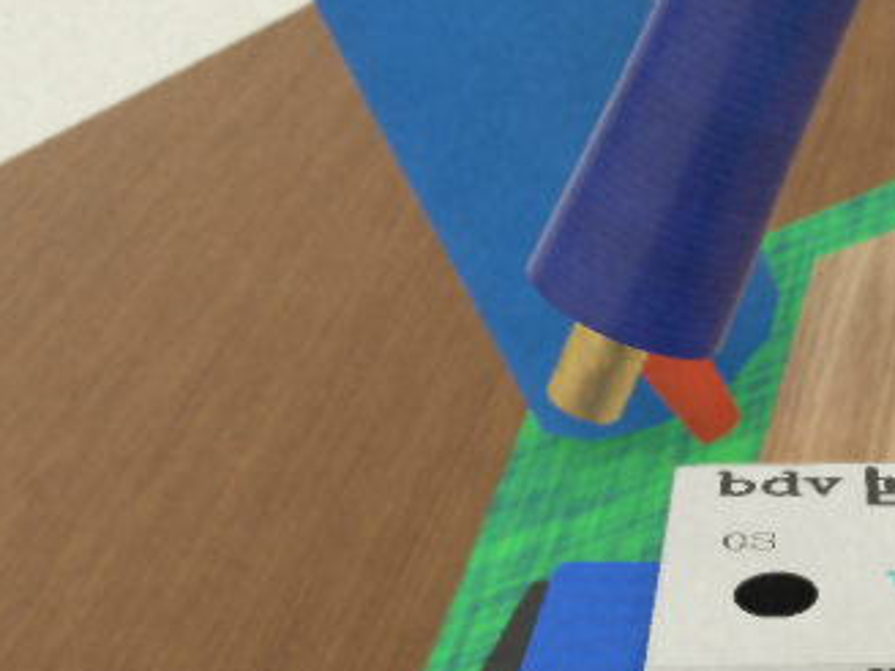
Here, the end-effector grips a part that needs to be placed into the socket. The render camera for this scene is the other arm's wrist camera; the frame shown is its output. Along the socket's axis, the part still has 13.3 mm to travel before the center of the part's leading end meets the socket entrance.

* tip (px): [582, 404]
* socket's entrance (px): [776, 594]
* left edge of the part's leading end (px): [546, 391]
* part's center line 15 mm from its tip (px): [685, 170]
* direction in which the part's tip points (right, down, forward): [-0.42, 0.86, 0.28]
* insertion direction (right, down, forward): [0.00, 0.92, 0.40]
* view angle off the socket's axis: 57°
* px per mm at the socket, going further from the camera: 9.1
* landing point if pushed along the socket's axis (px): [597, 602]
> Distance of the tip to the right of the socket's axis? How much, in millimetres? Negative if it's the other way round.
-10.7
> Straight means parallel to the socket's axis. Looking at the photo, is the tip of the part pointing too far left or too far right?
It's pointing too far left.
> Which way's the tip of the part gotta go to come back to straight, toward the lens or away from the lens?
Away
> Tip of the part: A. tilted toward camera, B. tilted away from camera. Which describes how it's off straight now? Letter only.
A
